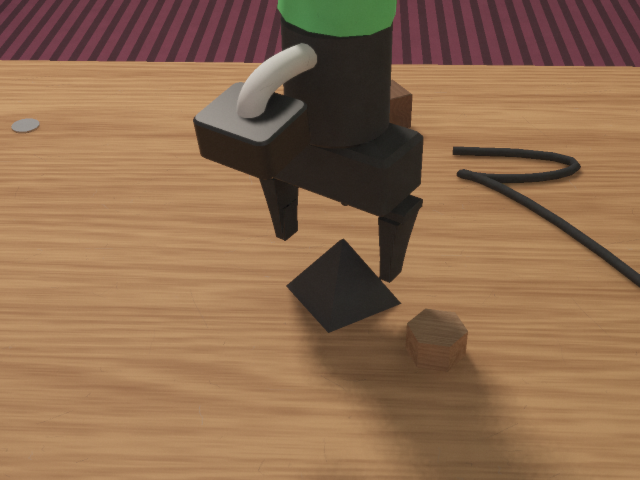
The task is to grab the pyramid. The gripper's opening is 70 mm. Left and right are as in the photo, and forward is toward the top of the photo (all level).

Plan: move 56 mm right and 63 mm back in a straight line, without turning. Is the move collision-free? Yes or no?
No
